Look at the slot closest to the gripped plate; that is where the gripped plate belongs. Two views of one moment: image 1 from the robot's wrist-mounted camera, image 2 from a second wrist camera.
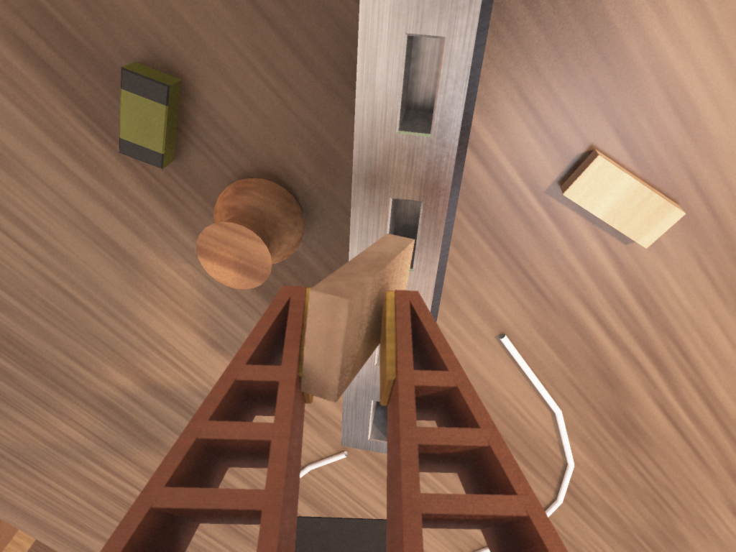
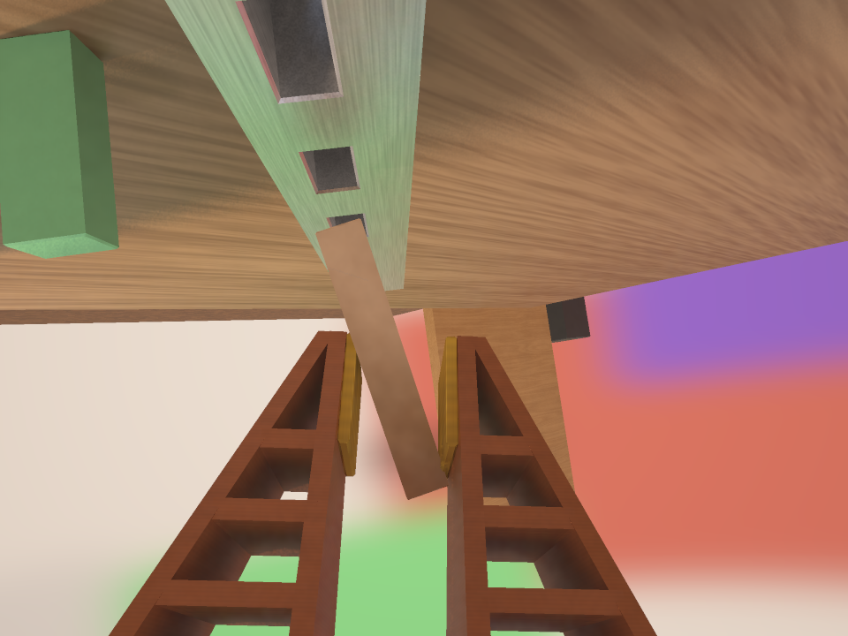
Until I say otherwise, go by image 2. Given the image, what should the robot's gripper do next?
Tilt the gripped plate's back end 12° left and 14° closer to the camera, pivoting on its tip. Shift the gripped plate 4 mm farther from the camera. Then slide it straight in.
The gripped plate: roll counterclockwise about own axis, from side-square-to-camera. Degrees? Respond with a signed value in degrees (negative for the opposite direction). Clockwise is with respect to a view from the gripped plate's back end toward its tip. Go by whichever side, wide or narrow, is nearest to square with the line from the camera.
1
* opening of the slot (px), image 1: (402, 236)
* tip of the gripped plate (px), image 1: (395, 273)
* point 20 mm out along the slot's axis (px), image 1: (392, 285)
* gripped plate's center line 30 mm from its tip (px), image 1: (344, 325)
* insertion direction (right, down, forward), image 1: [0.16, -0.55, 0.82]
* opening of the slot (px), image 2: (332, 172)
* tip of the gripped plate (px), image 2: (339, 225)
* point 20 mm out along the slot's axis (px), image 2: (348, 302)
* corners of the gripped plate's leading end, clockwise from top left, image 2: (314, 232), (360, 217), (359, 220), (321, 232)
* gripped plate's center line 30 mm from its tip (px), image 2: (404, 417)
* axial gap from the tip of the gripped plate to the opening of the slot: 9 mm
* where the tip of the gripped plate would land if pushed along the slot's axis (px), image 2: (331, 162)
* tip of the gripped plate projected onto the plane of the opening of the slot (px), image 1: (399, 251)
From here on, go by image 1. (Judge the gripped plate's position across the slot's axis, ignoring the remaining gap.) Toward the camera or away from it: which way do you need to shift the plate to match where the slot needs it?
Toward
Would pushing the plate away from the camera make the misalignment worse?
Yes
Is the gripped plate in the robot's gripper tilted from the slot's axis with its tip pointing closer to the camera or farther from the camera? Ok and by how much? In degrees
farther, 14°
